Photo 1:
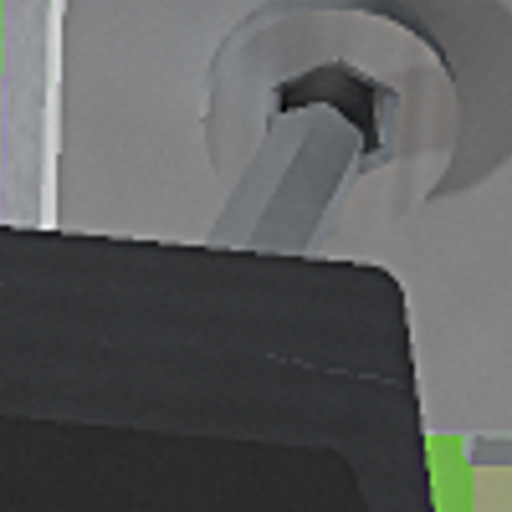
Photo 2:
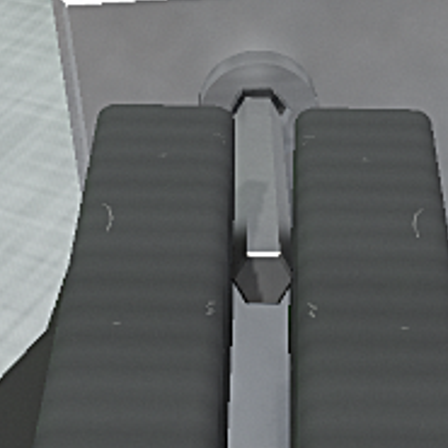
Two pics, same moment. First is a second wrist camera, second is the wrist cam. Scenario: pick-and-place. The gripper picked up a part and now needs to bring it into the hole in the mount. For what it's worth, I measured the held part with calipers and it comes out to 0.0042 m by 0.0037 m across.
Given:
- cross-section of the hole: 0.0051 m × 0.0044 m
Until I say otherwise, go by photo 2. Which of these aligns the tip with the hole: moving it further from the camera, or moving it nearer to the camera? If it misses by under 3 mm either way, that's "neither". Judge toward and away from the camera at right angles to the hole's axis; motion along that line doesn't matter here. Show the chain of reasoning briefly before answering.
Photo 2: tip at (257, 116), hole at (258, 113)
Photo 1: tip at (318, 144), hole at (331, 125)
Let g be the gap along the axis, d the offset away from photo 2's camera, and s the offset to the right in photo 2
s ≈ -0.1 mm
In photo 2 it looks 0.3 mm out along the axis: 0.54 g + 0.84 d = 0.3
In photo 1 it looks -0.6 mm across the axis (right is positive): 0.97 d + 0.23 s = -0.6
Solving: g = 1.5 mm, d = -0.6 mm
Final answer: neither
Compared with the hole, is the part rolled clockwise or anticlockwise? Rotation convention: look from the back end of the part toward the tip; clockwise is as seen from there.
clockwise
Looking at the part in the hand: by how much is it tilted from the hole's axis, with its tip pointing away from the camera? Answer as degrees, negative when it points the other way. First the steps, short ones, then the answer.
If it were straight, the part would be seen about 33° from end-on
It's seen about 16° from end-on
Its back end leans 33 - 16 = 17° nearer to the camera, so its tip points further from the camera
Final answer: +17
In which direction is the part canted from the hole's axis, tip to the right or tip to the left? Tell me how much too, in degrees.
0 degrees
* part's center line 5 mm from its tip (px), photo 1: (290, 197)
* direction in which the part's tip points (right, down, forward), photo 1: [0.28, -0.42, 0.86]
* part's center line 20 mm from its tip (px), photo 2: (259, 186)
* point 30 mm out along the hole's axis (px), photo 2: (272, 333)
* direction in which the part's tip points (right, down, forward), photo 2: [-0.02, -0.22, 0.98]
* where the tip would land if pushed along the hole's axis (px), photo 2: (256, 107)
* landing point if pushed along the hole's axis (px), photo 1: (316, 127)
